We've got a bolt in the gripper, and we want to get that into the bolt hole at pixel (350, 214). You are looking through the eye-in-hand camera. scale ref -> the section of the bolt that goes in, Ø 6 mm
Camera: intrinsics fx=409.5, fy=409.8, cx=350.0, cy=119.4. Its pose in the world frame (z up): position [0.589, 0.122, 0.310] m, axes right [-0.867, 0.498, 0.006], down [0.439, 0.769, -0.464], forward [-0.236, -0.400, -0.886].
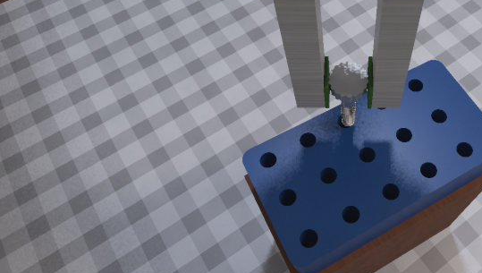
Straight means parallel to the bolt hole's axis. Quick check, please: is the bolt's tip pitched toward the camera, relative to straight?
No
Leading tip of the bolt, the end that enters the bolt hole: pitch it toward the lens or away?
Toward the lens
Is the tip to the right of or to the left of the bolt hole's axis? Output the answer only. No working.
left
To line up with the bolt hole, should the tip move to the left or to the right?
right
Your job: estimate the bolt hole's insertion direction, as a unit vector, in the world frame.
[0.00, 0.00, -1.00]
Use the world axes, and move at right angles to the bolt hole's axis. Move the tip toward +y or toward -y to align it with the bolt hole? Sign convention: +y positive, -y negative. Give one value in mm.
36.0
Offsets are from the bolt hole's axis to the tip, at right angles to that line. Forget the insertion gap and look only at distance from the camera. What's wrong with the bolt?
Too far from the camera.
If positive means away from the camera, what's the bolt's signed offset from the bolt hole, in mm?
+40.8 mm
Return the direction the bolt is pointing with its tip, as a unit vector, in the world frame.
[-0.04, -0.08, -1.00]
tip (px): (348, 120)
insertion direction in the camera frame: [-0.01, 0.46, 0.89]
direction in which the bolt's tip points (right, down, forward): [-0.01, 0.38, 0.92]
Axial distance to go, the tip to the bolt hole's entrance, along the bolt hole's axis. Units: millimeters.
Hard to tell from nearly end-on: roughly 0 to 15 mm. A look from the side would settle it.
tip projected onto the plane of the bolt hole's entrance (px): (348, 124)
